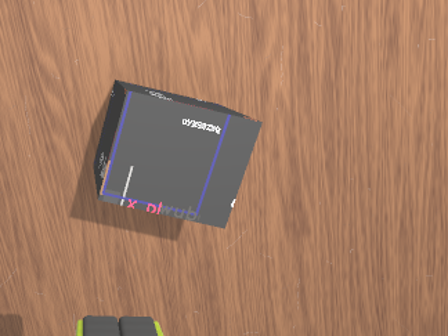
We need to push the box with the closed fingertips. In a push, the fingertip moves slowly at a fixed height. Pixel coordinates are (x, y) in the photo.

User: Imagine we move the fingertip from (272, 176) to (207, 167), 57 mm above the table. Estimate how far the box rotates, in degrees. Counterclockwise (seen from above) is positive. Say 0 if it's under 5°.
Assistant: 0
